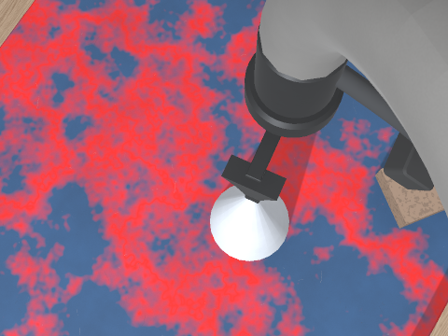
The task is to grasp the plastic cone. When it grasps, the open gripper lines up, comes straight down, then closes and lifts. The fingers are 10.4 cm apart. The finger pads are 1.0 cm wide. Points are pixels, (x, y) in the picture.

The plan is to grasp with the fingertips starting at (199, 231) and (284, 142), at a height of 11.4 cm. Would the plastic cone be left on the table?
Yes.
